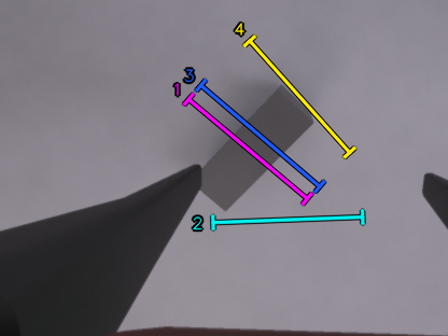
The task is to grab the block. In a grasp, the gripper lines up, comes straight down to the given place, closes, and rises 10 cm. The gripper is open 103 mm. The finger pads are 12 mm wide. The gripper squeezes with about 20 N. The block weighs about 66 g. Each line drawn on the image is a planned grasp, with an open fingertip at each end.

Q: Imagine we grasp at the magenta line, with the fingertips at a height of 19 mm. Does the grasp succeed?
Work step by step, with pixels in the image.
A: Open fingertips: [188, 99] and [307, 198]
Way in: clear.
The fingers overlap it by 12 mm from their tips.
Width at the pads: 29 mm
Once gripped, the pads press on it head-on.
Weight: about 66 g
Center of mass: [254, 145], 4 mm horizontally from the middle of where it's gripped
The pads can hold that.
Answer: Yes
